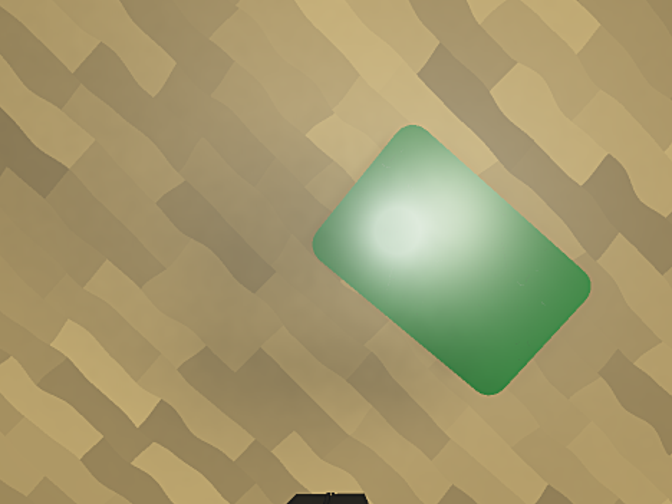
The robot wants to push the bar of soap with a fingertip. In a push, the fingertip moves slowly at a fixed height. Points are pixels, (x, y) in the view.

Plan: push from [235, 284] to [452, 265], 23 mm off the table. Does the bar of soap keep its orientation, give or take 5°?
No
